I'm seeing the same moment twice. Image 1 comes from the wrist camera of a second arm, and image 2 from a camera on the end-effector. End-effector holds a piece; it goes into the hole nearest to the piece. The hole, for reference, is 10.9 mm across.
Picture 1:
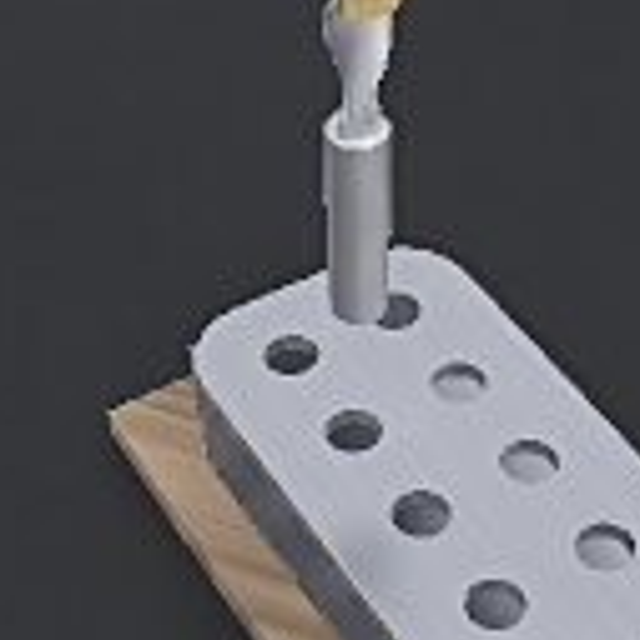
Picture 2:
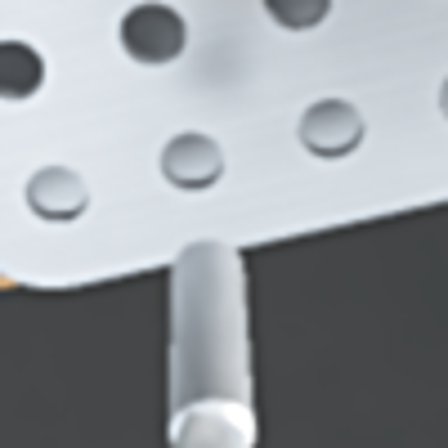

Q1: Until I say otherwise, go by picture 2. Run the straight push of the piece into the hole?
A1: Not yet. Shift the piece 2.7 mm to the left and 0.8 mm further from the camera. Then guide it straight in.
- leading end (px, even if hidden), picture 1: (358, 308)
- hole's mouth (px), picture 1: (353, 430)
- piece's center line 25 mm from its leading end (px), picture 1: (357, 197)
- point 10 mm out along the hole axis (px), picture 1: (352, 394)
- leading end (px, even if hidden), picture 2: (207, 266)
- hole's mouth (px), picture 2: (192, 162)
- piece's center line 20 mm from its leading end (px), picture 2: (209, 344)
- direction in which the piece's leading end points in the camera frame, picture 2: [-0.02, -0.51, 0.86]
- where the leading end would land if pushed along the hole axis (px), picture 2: (208, 157)
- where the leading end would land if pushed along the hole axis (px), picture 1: (361, 440)
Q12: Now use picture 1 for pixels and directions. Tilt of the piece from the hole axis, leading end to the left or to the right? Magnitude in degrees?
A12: 0°
